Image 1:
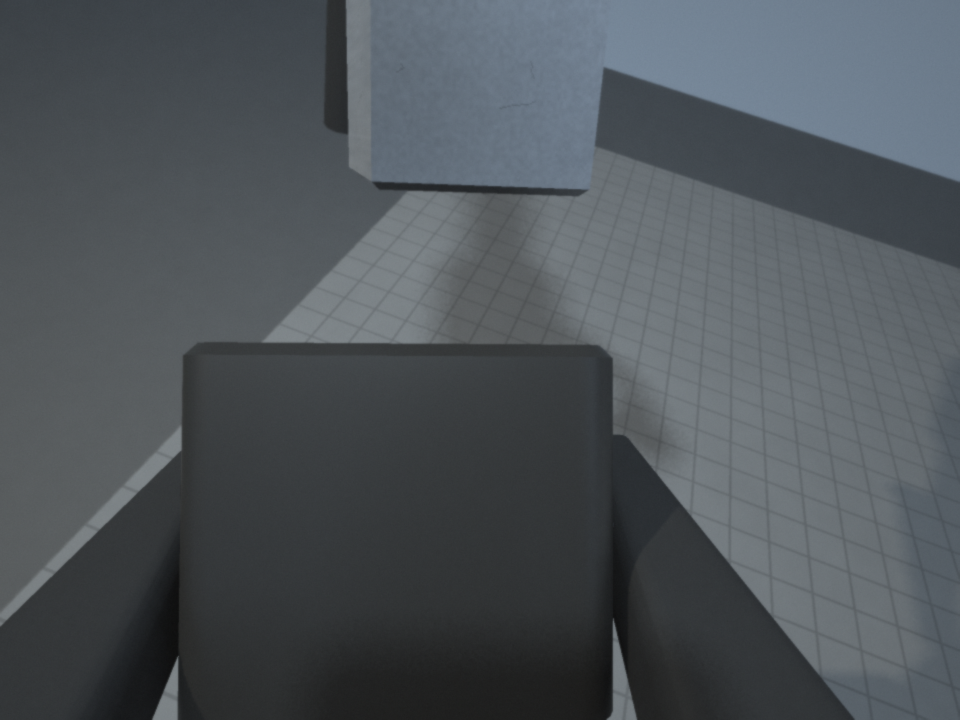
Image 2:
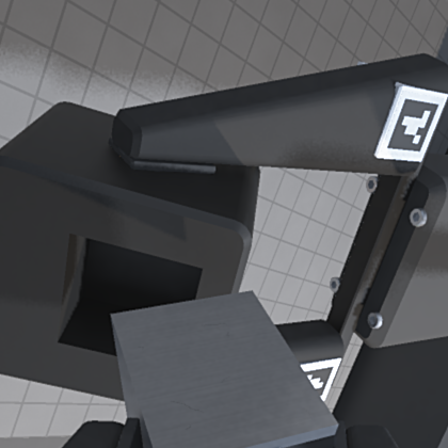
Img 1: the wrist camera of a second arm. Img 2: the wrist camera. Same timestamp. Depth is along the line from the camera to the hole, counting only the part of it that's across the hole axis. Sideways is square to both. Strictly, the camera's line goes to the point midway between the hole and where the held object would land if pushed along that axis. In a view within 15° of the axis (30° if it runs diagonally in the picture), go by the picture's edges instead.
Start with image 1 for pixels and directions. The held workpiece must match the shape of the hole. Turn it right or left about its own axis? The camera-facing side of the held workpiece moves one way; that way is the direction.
Left

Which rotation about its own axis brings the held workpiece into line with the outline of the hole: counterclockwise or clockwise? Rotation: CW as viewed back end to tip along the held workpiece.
Clockwise

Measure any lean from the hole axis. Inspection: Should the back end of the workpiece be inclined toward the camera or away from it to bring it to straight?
The back end should be inclined 22° away from the camera.

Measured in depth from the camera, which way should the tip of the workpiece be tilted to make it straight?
Toward the camera

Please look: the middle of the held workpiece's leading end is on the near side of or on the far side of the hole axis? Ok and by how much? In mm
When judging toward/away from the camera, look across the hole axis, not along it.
14 mm to the near side

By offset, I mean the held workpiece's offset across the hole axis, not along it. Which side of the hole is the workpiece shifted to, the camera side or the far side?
The camera side, 14 mm.

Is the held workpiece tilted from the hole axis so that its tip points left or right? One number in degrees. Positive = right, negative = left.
-1
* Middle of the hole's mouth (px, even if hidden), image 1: [419, 351]
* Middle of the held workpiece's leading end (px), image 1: [457, 184]
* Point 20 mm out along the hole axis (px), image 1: [420, 209]
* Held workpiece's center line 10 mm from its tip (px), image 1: [461, 92]
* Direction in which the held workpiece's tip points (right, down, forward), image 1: [-0.06, 0.94, 0.35]
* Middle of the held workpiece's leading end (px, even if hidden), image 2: [187, 356]
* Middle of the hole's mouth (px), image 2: [127, 306]
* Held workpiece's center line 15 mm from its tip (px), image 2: [211, 410]
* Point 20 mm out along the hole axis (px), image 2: [103, 364]
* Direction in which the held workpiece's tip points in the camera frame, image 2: [-0.39, -0.58, 0.72]
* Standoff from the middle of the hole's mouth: 19 mm
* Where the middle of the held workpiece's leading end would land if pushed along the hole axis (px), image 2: [200, 301]
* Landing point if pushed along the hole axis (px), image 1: [456, 346]
